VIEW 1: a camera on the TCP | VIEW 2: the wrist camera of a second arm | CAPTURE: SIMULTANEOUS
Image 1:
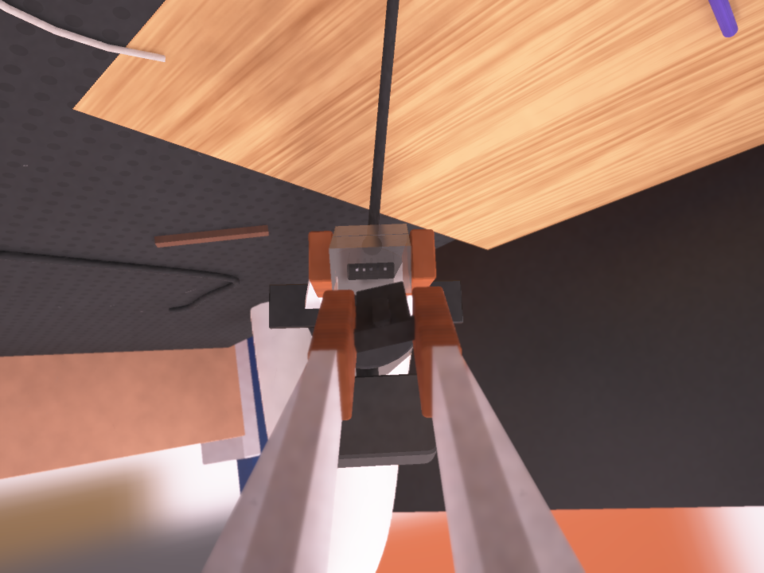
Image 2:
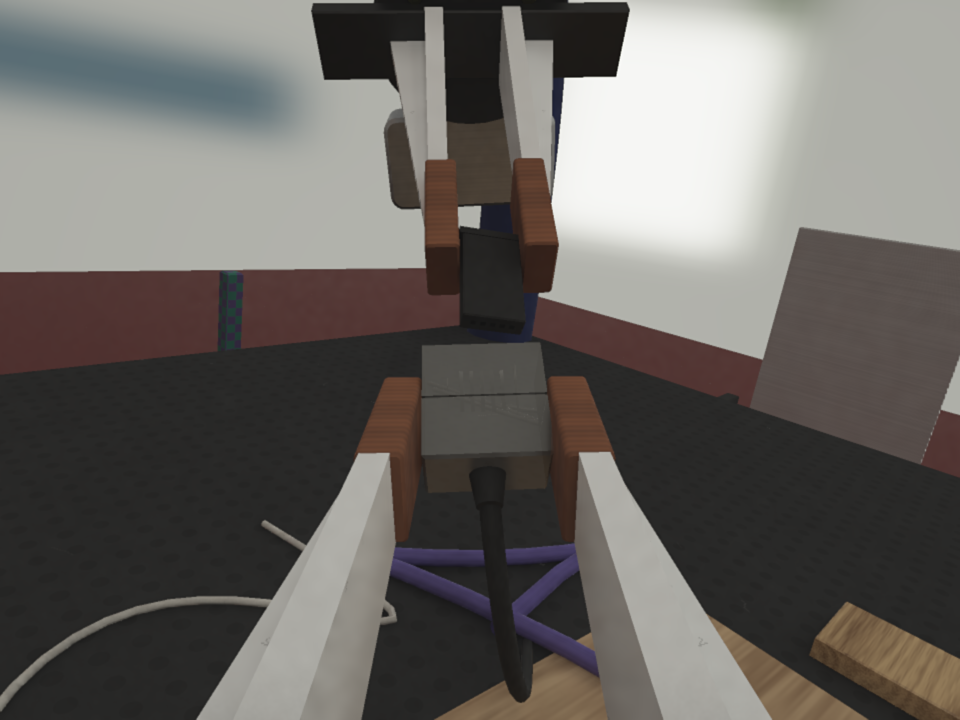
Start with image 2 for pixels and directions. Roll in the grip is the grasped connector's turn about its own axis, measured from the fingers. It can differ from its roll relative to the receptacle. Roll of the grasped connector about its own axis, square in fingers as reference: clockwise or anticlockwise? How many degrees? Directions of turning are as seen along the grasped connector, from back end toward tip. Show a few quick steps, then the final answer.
Across its tip, its midline runs from [461, 320] to [523, 328]
Square in the fingers, that would run from [460, 325] to [524, 324]
So it's rolled about 11° anticlockwise
Answer: anticlockwise, 11 deg

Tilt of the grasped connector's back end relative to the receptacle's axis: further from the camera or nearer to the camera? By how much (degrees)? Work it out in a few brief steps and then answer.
Tip at [492, 325]
20 mm back along its center line: [489, 257]
If it were straight, that would be at [486, 255]
The difference has a component of 2.1 px further from the camera
At about 3.27 px/mm, that's 2.1 / 3.27 = 0.6 mm
Its back end leans asin(0.6 / 20) = 2° that way, so its tip points nearer to the camera
Answer: further, 2 deg

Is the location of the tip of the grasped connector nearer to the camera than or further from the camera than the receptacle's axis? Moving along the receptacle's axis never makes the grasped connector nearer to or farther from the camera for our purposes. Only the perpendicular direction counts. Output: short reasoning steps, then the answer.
Image 2: tip at [492, 325], receptacle at [480, 365]
Image 1: tip at [381, 293], receptacle at [370, 271]
Let g be the gap along the axis, d the offset away from image 2's camera, and s the offset to the right in image 2
s ≈ 3.0 mm
In image 2 it looks 8.1 mm out along the axis: 0.81 g - 0.59 d + 0.01 s = 8.1
In image 1 it looks 5.9 mm out along the axis: 0.35 g - 0.94 d - 0.01 s = 5.9
Solving: g = 7.4 mm, d = -3.6 mm
Answer: nearer

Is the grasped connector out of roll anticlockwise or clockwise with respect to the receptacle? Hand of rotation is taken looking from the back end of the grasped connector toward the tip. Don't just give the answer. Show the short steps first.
Across its tip, its midline runs from [461, 320] to [523, 328]
Matched to the receptacle, that would run from [460, 325] to [524, 324]
So it's rolled about 11° anticlockwise
Answer: anticlockwise

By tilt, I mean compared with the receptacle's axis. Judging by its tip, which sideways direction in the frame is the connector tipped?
Left

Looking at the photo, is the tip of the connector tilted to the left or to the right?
To the left.
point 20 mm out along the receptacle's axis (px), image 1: [369, 299]
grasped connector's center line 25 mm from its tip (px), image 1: [385, 333]
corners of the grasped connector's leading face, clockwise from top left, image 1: [355, 291], [402, 280], [406, 295], [359, 306]
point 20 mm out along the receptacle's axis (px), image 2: [476, 292]
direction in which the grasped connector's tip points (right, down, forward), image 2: [0.02, 0.78, -0.62]
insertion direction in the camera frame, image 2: [0.05, 0.80, -0.60]
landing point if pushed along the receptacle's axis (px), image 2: [494, 354]
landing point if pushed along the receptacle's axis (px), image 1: [381, 283]
